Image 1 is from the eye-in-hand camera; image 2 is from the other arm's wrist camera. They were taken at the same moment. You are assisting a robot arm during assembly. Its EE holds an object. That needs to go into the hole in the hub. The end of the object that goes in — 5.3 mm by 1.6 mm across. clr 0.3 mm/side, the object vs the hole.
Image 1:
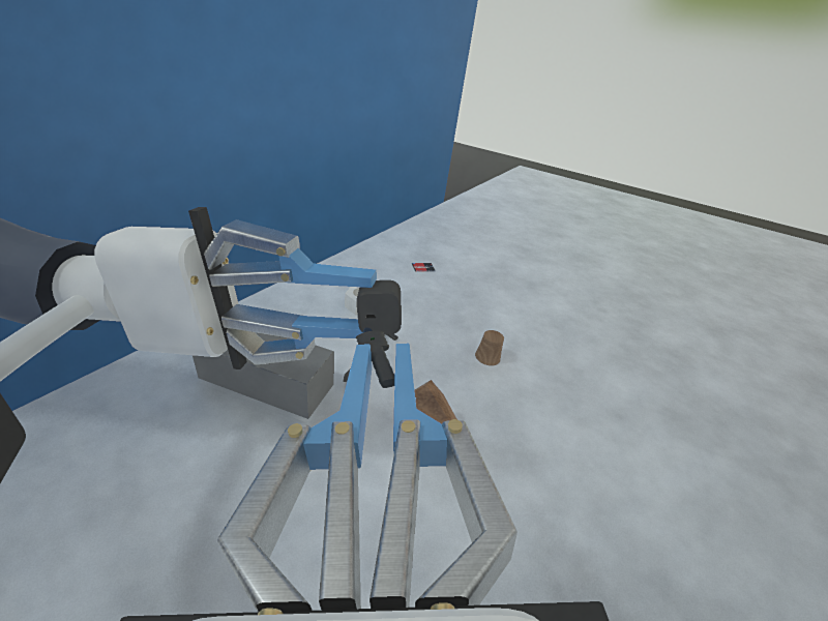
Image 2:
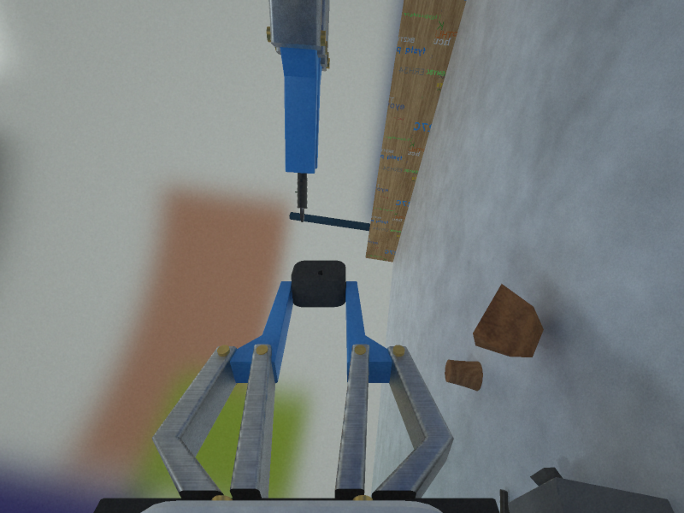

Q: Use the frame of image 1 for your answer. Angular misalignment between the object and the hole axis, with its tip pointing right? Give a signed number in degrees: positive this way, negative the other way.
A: -17

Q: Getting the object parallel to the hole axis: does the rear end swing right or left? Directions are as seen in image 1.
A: left

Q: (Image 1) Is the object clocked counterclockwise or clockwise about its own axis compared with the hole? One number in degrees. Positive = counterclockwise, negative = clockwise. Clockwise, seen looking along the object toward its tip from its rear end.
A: 0

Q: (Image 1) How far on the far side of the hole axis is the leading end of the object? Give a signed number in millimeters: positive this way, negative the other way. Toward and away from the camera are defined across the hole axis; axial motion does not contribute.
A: -8.1
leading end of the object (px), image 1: (366, 328)
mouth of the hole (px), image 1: (370, 316)
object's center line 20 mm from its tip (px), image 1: (375, 350)
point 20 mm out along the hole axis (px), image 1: (367, 335)
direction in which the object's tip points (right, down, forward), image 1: [-0.31, -0.46, 0.83]
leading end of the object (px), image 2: (302, 222)
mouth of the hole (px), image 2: (320, 272)
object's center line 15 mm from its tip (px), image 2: (302, 190)
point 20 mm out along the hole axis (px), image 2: (319, 235)
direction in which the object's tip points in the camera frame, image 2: [-0.02, 0.99, 0.11]
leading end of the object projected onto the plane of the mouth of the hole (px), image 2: (304, 272)
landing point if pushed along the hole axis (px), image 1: (370, 303)
